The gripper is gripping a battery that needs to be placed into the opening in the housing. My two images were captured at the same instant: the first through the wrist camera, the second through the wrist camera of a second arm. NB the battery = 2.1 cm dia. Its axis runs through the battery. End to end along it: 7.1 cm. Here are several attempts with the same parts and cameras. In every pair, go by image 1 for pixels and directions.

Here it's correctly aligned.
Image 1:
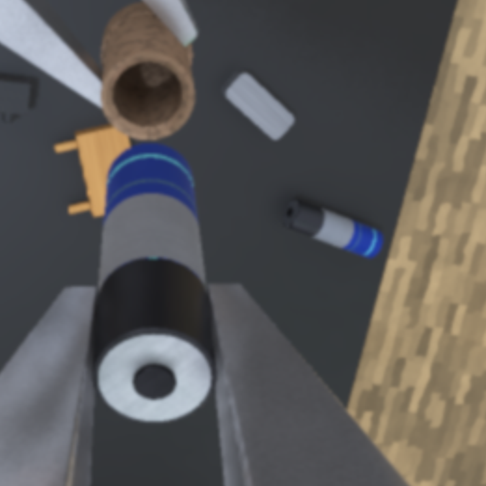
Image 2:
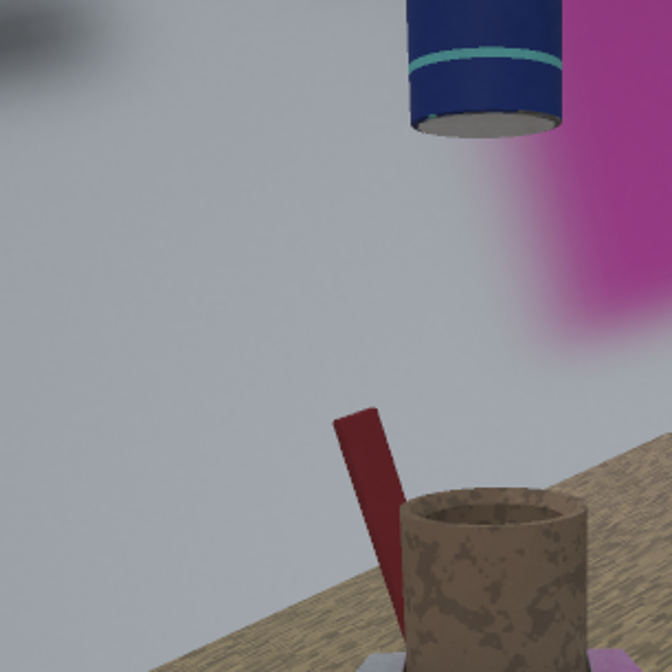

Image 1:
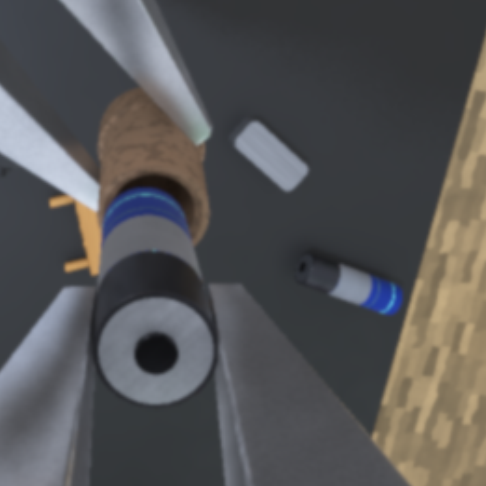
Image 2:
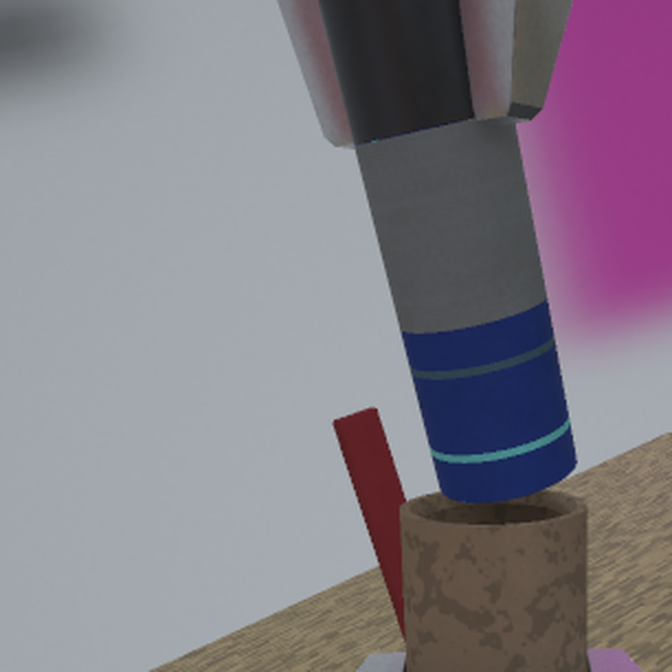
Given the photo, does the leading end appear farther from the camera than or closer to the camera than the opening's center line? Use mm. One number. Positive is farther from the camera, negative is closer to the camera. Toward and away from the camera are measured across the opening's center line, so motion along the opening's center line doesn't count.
0.9
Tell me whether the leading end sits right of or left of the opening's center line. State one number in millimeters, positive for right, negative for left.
-2.3
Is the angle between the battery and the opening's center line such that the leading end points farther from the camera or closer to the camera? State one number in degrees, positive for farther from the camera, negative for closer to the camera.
15
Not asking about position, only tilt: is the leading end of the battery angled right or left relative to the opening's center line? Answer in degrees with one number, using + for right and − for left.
-2
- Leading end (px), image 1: (144, 228)
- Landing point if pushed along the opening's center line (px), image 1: (144, 218)
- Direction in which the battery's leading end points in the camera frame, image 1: [-0.01, -0.22, 0.97]

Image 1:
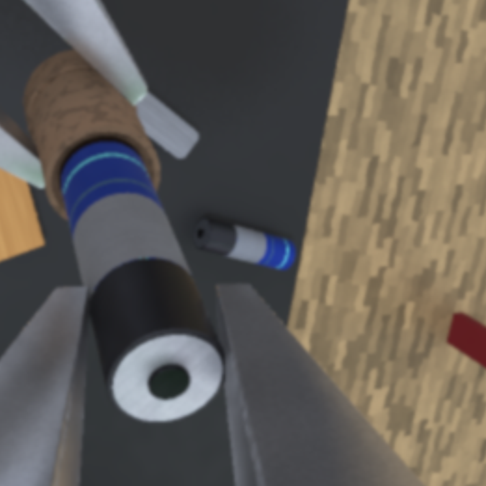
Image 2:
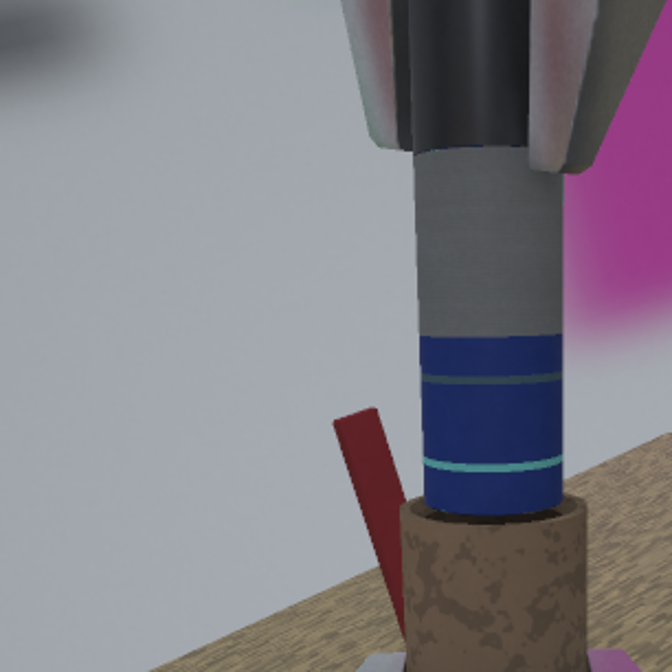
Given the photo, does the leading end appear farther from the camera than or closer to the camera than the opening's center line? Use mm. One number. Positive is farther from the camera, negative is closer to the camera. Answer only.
0.0
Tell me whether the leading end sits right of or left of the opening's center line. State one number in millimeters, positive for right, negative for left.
0.0
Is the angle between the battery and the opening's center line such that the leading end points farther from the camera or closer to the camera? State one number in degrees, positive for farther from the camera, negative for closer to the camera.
0
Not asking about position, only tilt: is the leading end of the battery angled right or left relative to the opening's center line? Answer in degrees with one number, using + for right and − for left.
0
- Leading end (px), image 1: (103, 180)
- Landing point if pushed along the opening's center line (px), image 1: (103, 178)
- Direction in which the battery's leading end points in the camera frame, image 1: [-0.18, -0.47, 0.86]

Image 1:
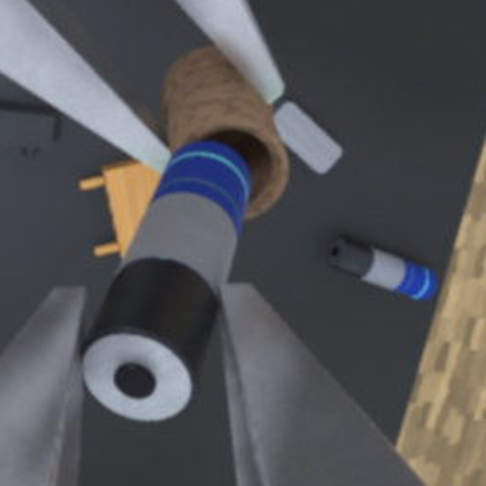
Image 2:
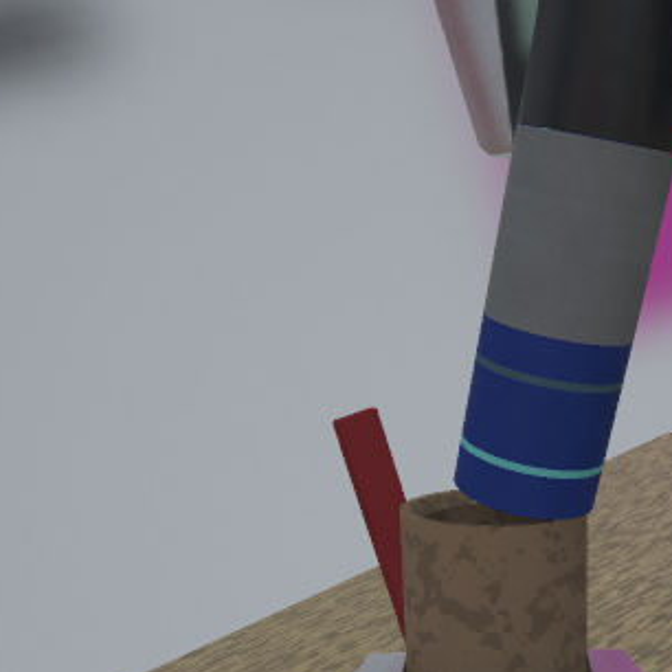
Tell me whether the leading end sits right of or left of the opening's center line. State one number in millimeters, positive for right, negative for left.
-5.6
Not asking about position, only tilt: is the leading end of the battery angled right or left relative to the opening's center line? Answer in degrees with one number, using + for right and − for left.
14
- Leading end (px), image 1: (207, 179)
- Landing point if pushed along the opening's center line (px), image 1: (207, 174)
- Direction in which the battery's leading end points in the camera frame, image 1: [0.26, -0.47, 0.84]

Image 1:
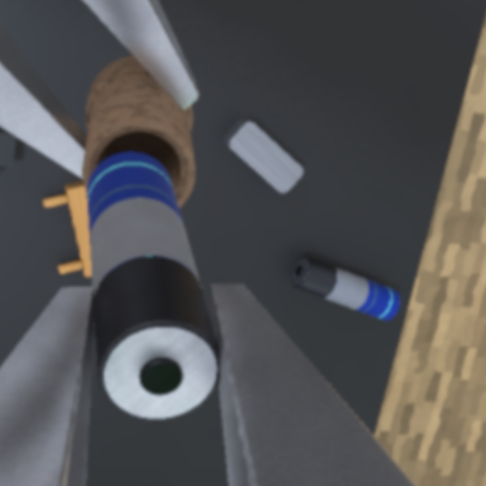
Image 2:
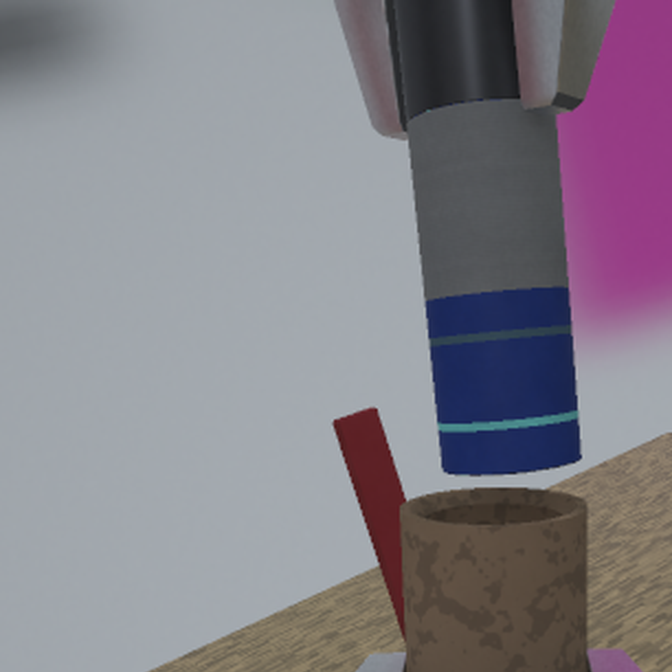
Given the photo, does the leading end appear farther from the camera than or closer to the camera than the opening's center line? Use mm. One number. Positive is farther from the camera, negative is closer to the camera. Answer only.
1.7
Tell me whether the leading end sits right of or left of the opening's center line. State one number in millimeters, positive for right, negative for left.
-2.3
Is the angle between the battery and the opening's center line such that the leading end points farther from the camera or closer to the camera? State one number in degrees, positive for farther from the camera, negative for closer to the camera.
1
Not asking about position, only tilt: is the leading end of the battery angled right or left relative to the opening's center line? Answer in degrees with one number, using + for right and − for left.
-5
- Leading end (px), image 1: (129, 190)
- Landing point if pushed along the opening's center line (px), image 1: (129, 179)
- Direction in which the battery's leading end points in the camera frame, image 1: [-0.07, -0.42, 0.91]

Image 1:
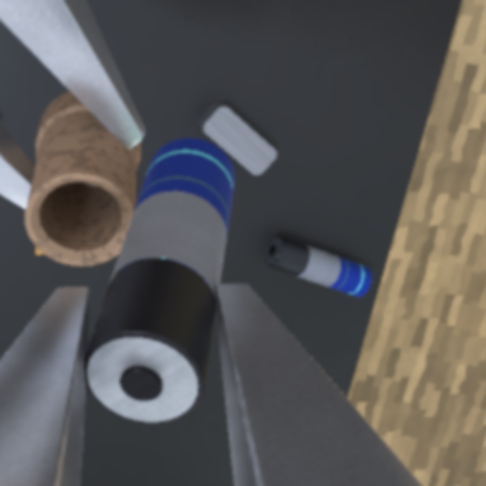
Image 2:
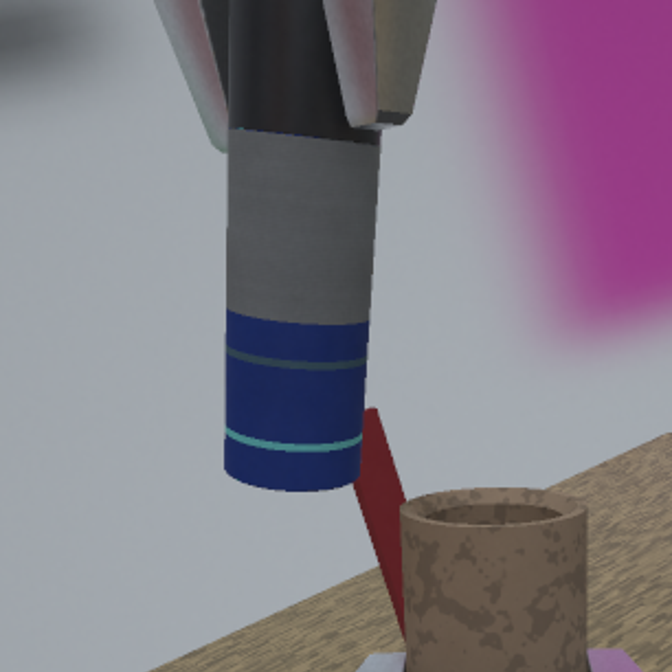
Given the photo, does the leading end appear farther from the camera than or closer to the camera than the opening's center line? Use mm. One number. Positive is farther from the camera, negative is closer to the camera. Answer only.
-16.5
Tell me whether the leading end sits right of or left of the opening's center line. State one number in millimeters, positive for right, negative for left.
27.8
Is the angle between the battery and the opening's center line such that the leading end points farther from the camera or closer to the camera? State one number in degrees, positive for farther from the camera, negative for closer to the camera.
0
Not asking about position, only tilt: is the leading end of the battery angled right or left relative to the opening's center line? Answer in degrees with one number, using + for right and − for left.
10
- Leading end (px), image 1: (191, 175)
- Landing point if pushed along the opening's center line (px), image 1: (190, 166)
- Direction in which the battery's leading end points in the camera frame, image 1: [0.19, -0.49, 0.85]
